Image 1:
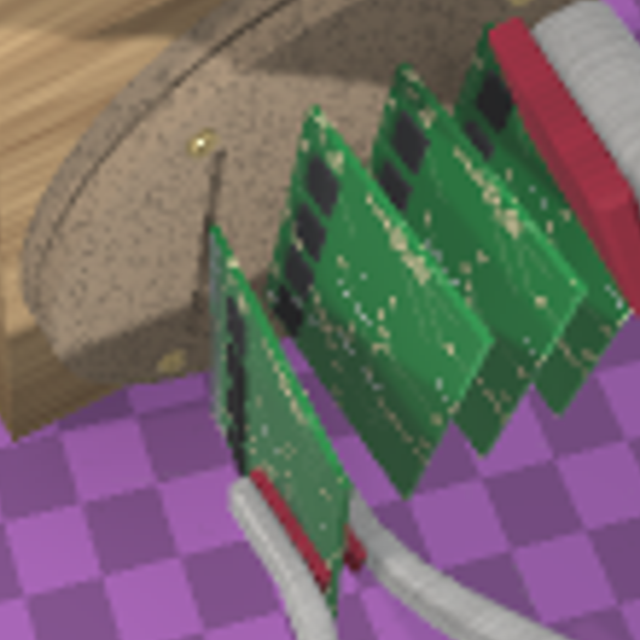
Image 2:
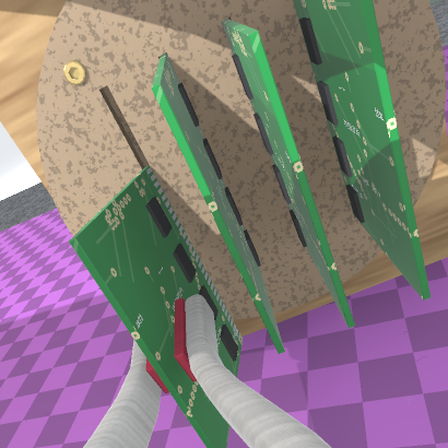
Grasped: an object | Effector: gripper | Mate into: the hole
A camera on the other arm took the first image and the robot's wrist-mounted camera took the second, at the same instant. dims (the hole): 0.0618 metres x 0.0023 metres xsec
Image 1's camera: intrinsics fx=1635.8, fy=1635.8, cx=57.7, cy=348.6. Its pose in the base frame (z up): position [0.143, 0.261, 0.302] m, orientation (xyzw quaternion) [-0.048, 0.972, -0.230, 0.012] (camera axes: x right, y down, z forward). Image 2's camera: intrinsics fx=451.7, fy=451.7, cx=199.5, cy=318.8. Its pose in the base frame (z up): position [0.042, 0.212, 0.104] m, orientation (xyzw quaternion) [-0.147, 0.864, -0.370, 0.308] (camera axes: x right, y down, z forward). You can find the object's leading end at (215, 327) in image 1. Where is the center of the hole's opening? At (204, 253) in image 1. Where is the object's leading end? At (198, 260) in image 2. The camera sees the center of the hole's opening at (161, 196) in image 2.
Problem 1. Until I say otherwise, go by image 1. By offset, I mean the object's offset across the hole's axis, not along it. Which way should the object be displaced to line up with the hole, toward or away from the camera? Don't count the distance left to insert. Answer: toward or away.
toward
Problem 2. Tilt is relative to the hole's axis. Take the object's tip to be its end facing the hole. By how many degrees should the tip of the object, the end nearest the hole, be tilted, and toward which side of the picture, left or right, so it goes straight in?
7° to the left
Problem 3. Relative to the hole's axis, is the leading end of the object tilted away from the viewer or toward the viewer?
away
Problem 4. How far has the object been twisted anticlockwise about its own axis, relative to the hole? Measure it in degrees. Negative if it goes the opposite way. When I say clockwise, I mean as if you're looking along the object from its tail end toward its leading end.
2
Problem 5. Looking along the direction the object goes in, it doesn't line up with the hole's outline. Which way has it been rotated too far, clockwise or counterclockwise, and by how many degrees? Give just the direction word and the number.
counterclockwise 2
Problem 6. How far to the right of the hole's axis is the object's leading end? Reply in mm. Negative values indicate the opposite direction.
-5.6
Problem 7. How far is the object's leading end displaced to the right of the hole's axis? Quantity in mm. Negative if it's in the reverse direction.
-5.6
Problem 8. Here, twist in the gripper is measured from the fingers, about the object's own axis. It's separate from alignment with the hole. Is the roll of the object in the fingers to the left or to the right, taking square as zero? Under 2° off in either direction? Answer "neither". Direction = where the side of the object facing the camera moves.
neither
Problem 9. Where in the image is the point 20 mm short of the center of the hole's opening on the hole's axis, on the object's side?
(268, 347)
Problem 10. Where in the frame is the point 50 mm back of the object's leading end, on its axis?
(333, 567)
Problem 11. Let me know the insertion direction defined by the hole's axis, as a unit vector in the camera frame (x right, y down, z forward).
[-0.48, -0.78, 0.39]
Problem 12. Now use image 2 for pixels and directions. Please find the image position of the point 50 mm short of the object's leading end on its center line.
(158, 363)
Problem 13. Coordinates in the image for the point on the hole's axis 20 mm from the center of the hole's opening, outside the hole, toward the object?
(159, 225)
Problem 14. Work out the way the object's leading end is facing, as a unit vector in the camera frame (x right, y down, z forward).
[0.16, -0.53, 0.83]
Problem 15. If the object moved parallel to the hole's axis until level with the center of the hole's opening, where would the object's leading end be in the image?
(197, 254)
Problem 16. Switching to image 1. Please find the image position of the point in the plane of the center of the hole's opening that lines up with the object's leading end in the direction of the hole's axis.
(202, 308)
